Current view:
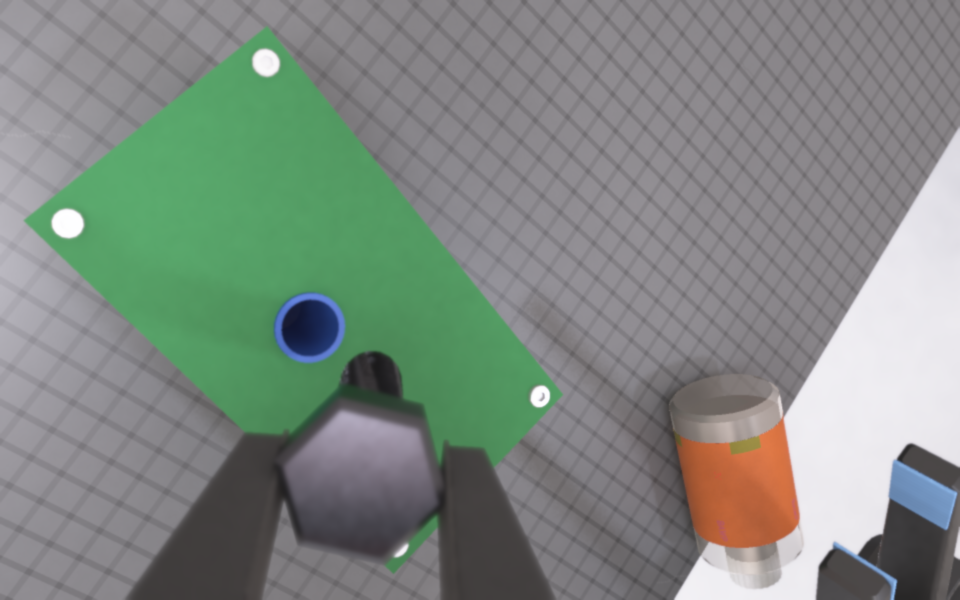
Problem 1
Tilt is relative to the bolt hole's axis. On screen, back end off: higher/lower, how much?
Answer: Higher, 2.2°
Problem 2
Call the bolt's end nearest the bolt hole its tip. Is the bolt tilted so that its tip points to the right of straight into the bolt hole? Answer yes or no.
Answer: yes
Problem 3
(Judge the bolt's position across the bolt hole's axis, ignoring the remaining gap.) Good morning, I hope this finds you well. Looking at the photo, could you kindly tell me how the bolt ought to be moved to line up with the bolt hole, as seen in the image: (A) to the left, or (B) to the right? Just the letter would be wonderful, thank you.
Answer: A
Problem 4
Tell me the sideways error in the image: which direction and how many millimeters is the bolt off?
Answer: Right, 5.7 mm
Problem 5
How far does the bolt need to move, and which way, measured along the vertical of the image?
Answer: 6.5 mm toward the top
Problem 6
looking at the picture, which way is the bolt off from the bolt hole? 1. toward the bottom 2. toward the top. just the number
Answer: 1
